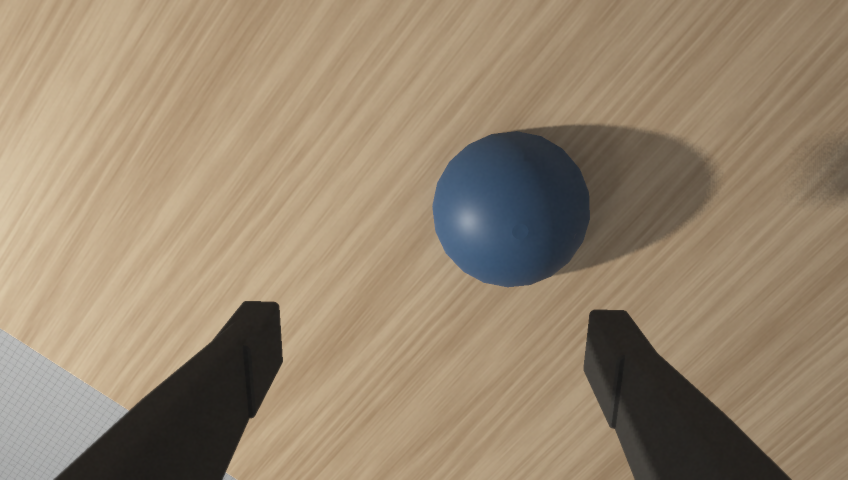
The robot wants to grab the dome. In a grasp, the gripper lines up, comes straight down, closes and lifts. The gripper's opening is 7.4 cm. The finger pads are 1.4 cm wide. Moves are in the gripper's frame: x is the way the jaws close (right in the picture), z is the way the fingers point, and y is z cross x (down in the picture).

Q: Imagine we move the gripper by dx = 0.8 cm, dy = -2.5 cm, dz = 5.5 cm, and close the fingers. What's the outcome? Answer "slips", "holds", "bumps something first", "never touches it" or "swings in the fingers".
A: bumps something first

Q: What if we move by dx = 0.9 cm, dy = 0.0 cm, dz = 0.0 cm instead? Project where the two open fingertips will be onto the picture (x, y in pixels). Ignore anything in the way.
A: (319, 334) and (624, 342)

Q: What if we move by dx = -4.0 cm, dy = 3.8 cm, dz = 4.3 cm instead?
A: (204, 374) and (423, 380)
